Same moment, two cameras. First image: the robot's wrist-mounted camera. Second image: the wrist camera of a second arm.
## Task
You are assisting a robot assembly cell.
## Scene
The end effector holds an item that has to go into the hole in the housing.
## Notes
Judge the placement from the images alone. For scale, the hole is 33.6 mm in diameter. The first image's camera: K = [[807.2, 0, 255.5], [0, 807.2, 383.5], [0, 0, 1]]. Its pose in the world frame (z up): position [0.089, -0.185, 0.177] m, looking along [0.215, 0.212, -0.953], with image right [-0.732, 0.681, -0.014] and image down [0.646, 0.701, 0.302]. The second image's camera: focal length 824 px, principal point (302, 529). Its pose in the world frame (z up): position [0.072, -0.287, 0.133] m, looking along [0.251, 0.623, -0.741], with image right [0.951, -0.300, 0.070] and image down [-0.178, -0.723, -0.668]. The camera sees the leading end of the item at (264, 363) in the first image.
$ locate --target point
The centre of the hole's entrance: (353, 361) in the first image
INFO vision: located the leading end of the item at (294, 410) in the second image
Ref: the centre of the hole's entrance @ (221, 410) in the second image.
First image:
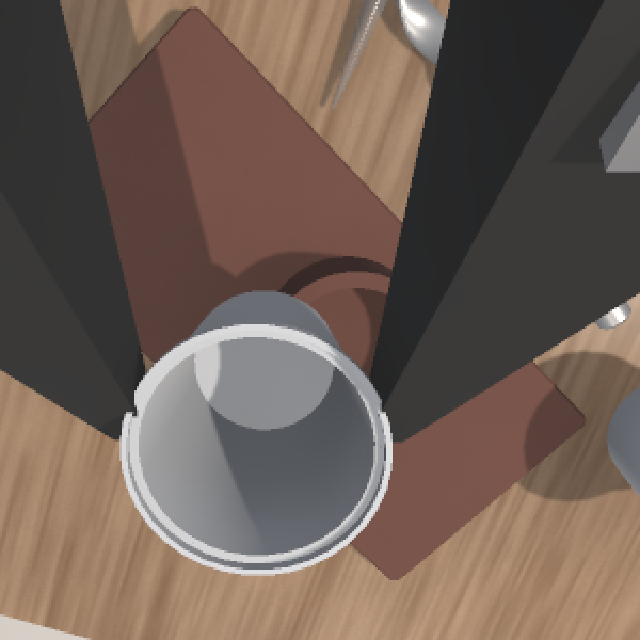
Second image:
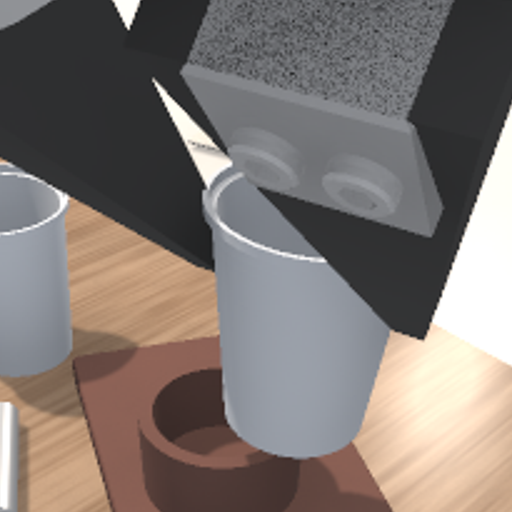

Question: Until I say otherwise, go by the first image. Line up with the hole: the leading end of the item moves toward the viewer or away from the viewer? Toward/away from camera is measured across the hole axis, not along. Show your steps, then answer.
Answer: The first image: tip at (264, 363), hole at (353, 361)
The second image: tip at (294, 410), hole at (221, 410)
Let g be the gap along the axis, d the offset away from the first image's camera, and s the offset to the right in the first image
s ≈ -19.3 mm
In the first image it looks -6.2 mm out along the axis: 0.29 g + 0.94 d + 0.17 s = -6.2
In the second image it looks 0.1 mm out along the axis: 0.77 g + 0.61 d + 0.2 s = 0.1
Solving: g = 10.1 mm, d = -6.2 mm
So: away

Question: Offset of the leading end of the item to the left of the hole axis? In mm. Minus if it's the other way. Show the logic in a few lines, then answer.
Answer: Tip at (264, 363), hole at (353, 361)
Gap along the axis ≈ 10.2 mm
Pushed straight in, it lands at (264, 350)
Its miss has a component of 85.9 px to the left
Scale that way ≈ 4.46 px/mm
Offset = 85.9 / 4.46 = 19.3 mm
So: 19.3
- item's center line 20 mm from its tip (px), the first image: (261, 394)
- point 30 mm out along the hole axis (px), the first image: (369, 405)
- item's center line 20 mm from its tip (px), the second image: (302, 336)
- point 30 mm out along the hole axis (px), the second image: (221, 303)
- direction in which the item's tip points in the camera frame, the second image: [-0.10, 0.67, 0.74]
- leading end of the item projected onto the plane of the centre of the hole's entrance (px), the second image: (291, 443)

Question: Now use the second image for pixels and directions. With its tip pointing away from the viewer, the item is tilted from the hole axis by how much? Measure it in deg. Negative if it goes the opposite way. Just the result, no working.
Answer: 0

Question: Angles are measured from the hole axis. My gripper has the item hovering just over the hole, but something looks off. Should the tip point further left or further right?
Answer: Further right.

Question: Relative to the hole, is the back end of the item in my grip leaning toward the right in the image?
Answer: Yes
